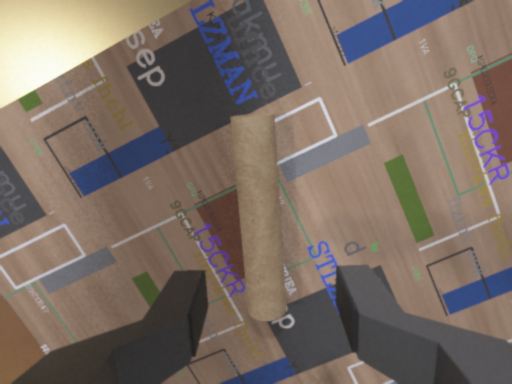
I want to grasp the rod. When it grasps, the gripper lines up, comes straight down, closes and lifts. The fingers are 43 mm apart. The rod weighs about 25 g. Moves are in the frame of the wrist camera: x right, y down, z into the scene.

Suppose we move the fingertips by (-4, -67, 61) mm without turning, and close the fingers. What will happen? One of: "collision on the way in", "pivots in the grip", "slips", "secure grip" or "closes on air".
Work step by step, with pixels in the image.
Open fingertips: (215, 124) and (300, 120)
Their height above the table: 11 mm
Way in: clear.
The fingers overlap it by 11 mm from their tips.
Width at the pads: 21 mm
Once gripped, the pads press on it head-on.
Weight: about 25 g
Center of mass: (260, 219), 52 mm horizontally from the middle of where it's gripped
The pads can hold that.
Answer: secure grip

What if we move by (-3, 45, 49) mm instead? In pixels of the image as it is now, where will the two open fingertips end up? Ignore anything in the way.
(215, 355) and (306, 353)

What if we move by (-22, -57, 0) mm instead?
(141, 117) and (269, 112)

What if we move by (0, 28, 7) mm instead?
(209, 363) and (331, 360)

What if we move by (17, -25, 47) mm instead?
(256, 207) and (349, 204)

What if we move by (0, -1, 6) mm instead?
(209, 280) and (331, 277)

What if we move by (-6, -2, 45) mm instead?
(207, 258) and (300, 255)

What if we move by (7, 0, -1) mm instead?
(228, 289) and (357, 285)
